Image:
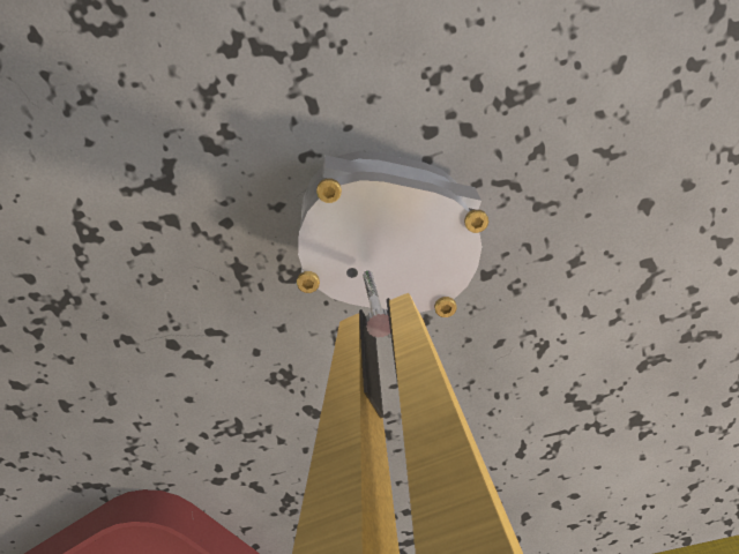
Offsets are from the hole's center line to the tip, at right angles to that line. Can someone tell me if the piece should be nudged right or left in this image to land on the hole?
It should be nudged left.

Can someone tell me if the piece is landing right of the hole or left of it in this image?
It's landing right of it.

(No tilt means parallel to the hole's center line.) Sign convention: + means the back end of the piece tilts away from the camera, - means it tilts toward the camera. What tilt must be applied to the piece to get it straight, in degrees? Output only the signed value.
+2

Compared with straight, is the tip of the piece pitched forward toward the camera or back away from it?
The tip is pitched back away from the camera.

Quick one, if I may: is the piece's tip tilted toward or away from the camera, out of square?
Away

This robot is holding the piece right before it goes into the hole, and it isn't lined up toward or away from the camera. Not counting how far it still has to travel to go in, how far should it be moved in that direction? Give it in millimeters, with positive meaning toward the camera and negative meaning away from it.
-1.8 mm

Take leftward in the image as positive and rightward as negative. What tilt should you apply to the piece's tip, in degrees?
-4°

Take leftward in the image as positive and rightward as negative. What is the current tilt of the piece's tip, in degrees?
4°

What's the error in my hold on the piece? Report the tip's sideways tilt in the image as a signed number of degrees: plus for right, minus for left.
-4°
